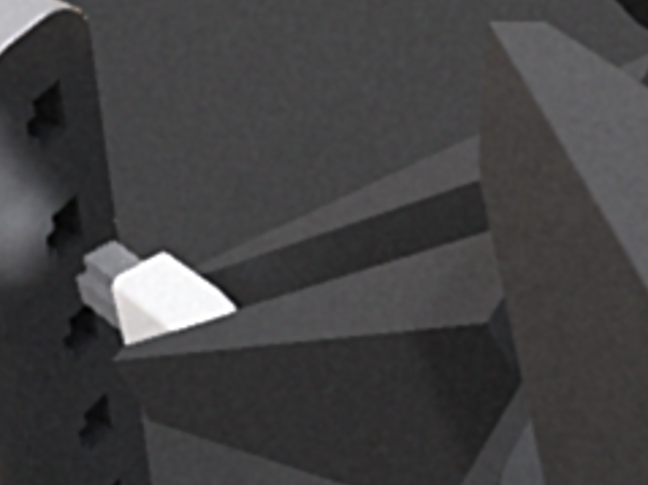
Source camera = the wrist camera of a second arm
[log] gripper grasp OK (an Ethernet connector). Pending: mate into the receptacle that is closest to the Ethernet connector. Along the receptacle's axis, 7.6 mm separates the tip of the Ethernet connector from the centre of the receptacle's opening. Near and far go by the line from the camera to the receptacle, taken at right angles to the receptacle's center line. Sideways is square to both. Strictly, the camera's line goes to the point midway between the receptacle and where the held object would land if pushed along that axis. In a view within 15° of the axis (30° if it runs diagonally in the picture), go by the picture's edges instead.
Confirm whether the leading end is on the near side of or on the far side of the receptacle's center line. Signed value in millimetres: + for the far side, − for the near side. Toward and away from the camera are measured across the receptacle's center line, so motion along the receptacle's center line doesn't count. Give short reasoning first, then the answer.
Leading end at [104, 275], receptacle at [67, 228]
Gap along the axis ≈ 7.6 mm
Pushed straight in, it lands at [73, 257]
Its miss has a component of 19.1 px to the far side
Scale that way ≈ 2.86 px/mm
Offset = 19.1 / 2.86 = 6.7 mm
Answer: 6.7
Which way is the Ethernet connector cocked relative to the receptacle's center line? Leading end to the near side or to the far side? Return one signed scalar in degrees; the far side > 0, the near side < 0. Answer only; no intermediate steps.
21
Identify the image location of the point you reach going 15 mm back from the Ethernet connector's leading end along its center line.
[148, 308]
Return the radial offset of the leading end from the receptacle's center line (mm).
7.9 mm
